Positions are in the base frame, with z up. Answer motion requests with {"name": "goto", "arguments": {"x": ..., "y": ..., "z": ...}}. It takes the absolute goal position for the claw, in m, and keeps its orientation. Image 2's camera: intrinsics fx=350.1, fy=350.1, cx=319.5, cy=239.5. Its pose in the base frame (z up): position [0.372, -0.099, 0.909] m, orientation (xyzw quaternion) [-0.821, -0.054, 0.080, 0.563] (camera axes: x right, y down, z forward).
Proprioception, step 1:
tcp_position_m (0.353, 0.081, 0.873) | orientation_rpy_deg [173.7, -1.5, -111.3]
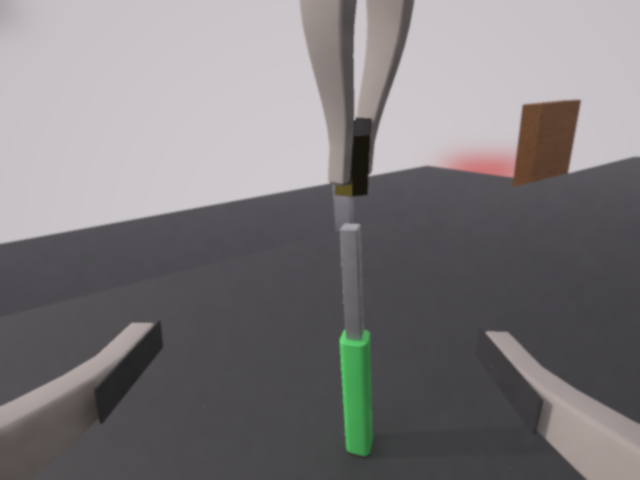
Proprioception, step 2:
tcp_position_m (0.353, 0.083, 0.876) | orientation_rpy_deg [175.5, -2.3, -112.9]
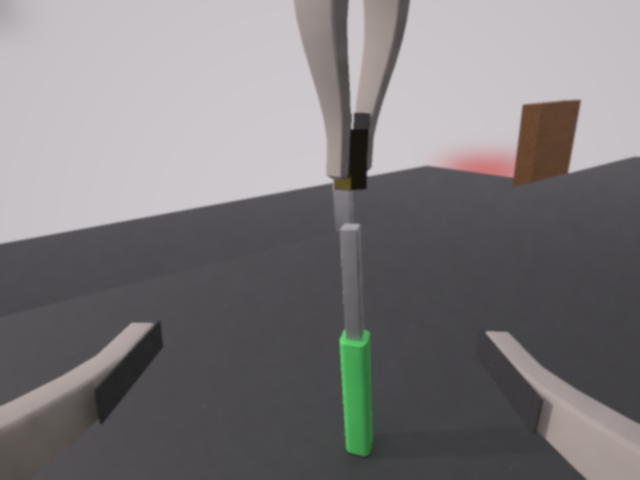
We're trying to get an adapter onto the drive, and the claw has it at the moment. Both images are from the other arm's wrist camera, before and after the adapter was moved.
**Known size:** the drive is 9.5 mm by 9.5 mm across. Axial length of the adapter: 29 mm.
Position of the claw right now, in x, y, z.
(0.353, 0.083, 0.876)
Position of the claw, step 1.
(0.353, 0.081, 0.873)
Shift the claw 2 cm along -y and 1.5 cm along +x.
{"name": "goto", "arguments": {"x": 0.368, "y": 0.063, "z": 0.876}}
